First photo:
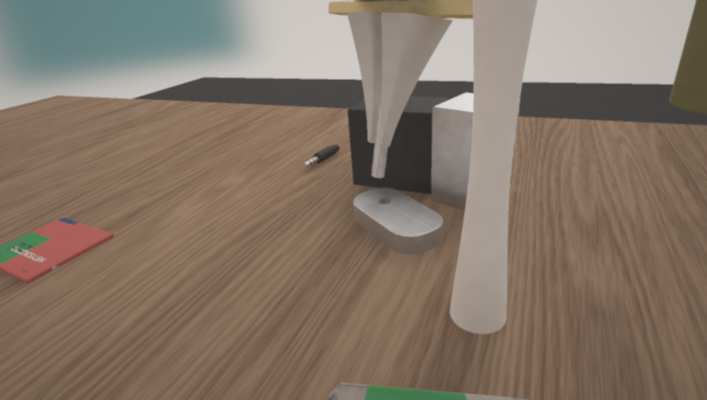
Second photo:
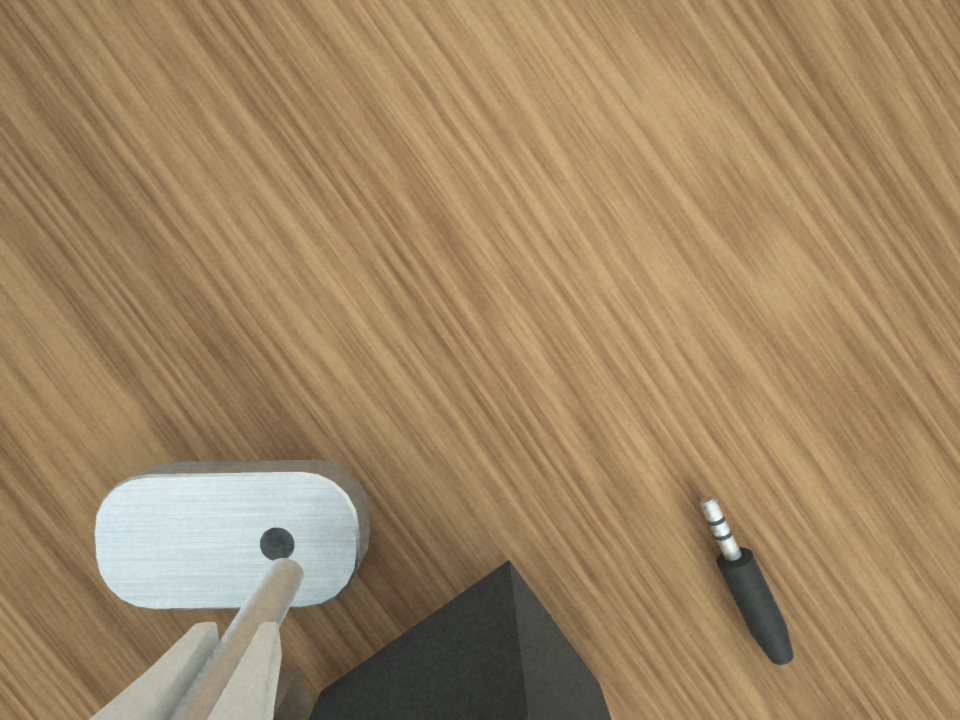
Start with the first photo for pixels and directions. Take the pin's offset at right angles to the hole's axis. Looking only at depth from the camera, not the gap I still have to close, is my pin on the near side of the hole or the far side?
It's on the far side.

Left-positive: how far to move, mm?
-2.9 mm

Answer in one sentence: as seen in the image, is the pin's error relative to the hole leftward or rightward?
Its error is leftward.

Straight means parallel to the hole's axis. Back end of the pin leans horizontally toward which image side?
Right

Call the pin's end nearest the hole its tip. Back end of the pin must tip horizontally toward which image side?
Left

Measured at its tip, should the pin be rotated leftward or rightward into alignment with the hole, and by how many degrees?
Rightward, 8.9°

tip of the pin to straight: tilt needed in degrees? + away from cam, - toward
+5.1°

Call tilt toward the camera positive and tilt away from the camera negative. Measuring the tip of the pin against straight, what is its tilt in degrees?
+5.1°

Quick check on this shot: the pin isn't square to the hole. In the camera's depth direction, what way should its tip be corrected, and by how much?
Away from the camera, 5.1°
